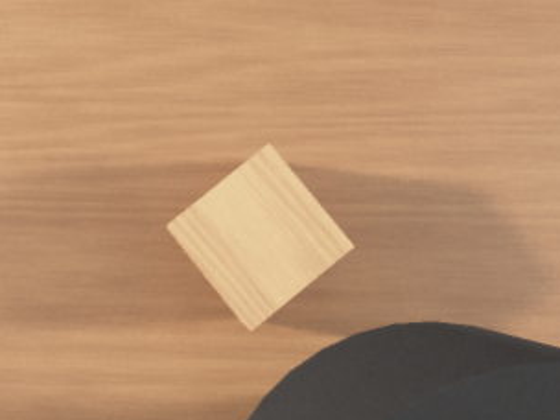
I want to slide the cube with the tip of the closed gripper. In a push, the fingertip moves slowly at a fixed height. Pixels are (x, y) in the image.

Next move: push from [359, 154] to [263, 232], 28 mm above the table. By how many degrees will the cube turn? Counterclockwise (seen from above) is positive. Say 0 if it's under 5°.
0
